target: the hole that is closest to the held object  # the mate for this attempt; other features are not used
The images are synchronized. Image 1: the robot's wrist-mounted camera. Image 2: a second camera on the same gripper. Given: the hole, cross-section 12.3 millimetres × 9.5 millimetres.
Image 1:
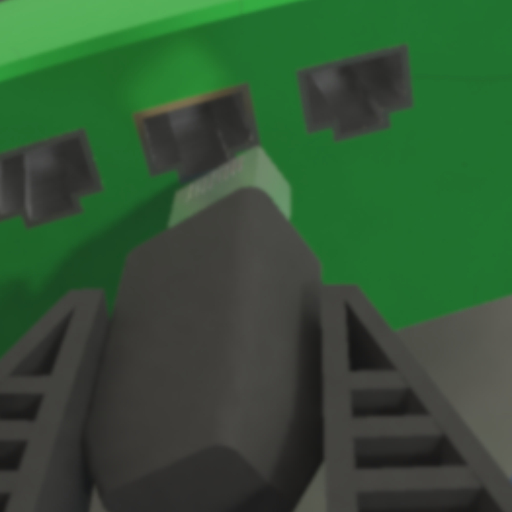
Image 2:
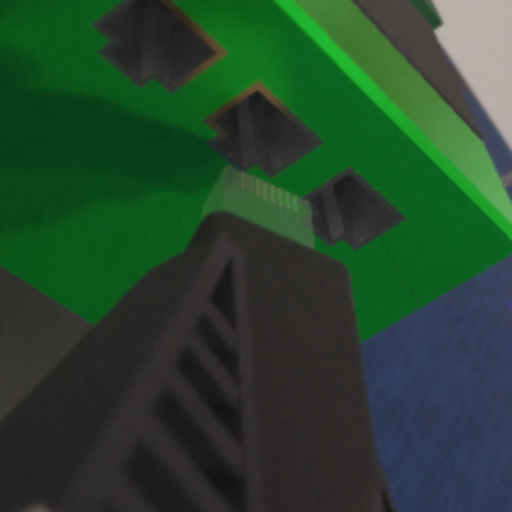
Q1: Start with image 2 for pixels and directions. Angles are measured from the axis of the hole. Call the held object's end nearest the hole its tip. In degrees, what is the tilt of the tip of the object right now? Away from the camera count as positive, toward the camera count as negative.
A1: +14.4°

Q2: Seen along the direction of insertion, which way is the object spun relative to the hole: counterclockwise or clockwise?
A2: It's spun counterclockwise.

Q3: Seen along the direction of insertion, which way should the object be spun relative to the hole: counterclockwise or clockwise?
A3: It should be spun clockwise.

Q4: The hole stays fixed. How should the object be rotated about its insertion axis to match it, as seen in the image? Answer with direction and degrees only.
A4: clockwise 23.6 degrees

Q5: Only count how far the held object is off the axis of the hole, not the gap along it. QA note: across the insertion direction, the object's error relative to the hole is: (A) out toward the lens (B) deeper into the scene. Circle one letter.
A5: B

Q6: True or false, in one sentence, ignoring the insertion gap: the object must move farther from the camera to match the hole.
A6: False, it must not move farther from the camera.

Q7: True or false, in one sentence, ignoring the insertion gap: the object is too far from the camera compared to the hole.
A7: True, it is too far from the camera.

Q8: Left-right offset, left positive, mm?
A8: 2.4 mm

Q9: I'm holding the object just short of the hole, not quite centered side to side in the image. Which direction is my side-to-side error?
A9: Leftward.

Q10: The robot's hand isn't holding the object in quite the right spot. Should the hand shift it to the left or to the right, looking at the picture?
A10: It should shift it to the right.

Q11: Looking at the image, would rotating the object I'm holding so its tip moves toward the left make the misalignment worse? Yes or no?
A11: No

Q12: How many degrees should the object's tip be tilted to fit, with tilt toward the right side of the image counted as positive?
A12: -4.4°

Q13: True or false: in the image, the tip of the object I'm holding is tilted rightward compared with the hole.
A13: True
